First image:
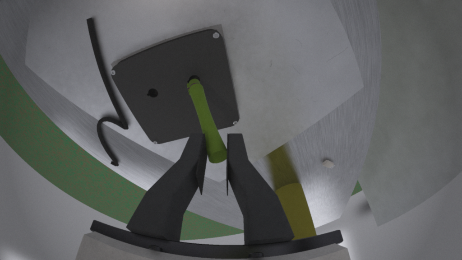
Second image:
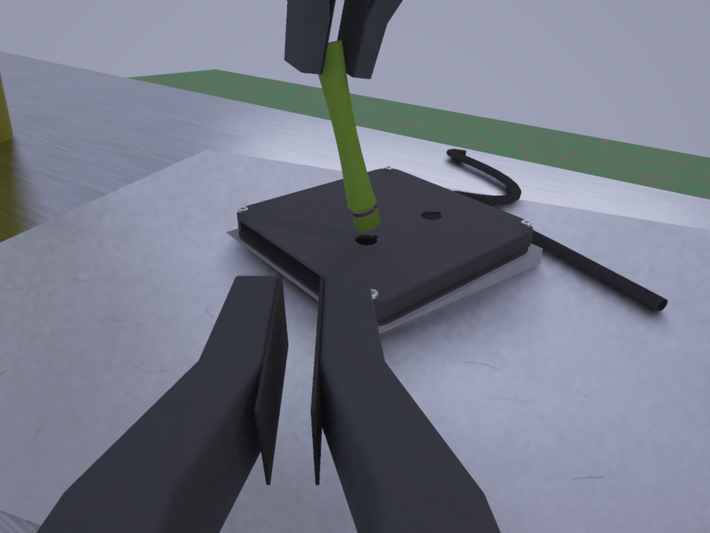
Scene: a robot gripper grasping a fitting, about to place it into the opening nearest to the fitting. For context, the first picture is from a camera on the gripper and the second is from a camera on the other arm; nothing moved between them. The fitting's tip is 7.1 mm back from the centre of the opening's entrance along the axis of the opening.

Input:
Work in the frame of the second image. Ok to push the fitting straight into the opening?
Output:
No. Tilt the fitting's back end 13 degrees to the right, pivoting on its leading end. Turn it 11 degrees anticlockwise, as seen from its back end. Then slide it straight in.
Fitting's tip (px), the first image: [194, 83]
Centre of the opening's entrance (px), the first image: [194, 80]
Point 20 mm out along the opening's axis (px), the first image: [193, 89]
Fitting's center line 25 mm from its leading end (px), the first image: [199, 99]
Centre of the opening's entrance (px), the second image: [366, 240]
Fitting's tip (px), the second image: [366, 226]
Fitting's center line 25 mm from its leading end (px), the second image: [355, 176]
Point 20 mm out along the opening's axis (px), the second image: [367, 200]
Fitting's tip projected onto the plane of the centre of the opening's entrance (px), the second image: [366, 240]
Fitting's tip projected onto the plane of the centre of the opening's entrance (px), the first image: [194, 80]
